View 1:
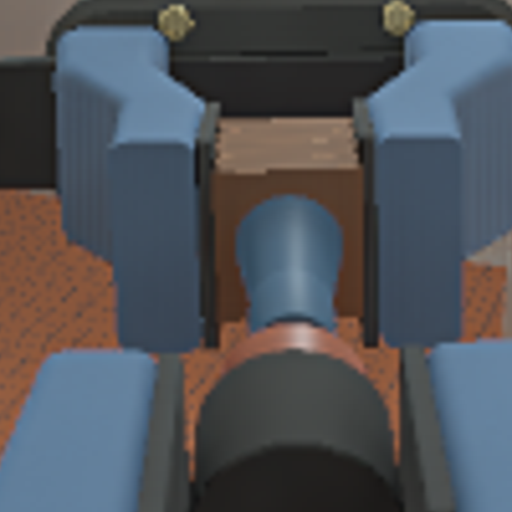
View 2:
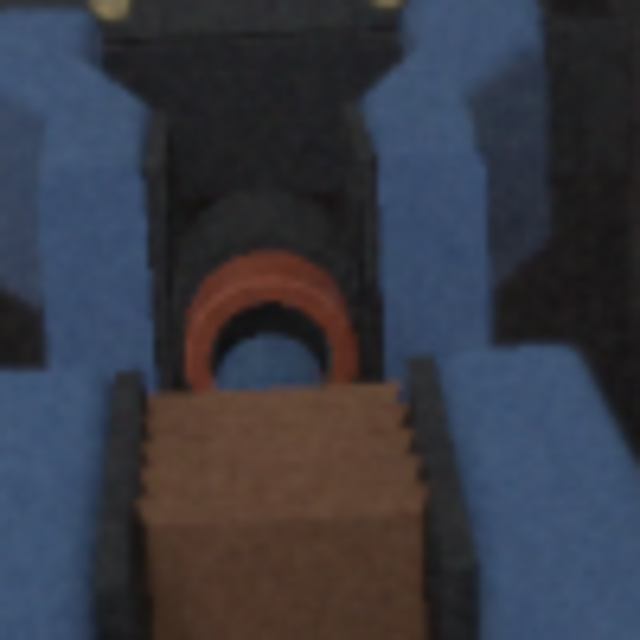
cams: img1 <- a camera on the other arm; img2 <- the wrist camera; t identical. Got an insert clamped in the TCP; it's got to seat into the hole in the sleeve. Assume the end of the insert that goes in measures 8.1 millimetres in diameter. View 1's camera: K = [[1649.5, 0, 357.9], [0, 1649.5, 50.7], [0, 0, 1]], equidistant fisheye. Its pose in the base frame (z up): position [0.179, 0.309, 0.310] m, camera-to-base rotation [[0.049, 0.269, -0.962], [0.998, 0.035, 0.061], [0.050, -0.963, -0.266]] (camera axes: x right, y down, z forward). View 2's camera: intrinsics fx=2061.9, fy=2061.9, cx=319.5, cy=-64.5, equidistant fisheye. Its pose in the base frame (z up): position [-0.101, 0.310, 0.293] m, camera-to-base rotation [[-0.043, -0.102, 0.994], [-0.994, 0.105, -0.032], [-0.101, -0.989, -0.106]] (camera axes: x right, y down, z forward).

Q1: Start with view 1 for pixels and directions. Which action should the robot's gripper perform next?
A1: It's lined up and straight, so slide it straight in.
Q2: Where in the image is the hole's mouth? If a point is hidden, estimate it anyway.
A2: [292, 391]
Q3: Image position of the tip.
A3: [293, 353]
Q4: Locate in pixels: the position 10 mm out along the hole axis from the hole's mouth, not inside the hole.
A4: [291, 341]
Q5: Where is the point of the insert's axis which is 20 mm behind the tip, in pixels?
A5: [290, 267]
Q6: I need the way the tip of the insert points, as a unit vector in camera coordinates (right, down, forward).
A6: [0.05, 0.26, -0.96]
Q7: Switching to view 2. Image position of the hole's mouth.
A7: [270, 360]
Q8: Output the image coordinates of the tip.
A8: [269, 385]
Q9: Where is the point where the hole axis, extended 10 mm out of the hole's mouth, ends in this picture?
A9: [273, 402]
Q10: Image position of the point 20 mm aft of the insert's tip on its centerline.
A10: [277, 483]
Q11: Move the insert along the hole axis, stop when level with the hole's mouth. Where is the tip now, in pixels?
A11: [268, 357]
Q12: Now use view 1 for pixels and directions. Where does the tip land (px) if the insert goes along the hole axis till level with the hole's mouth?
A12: [294, 388]
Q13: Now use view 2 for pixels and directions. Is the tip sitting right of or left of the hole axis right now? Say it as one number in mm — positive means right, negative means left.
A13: 0
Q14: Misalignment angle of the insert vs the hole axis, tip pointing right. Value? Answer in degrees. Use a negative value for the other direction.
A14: -0.3
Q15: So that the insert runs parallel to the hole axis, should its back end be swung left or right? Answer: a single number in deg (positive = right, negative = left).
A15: -0.3
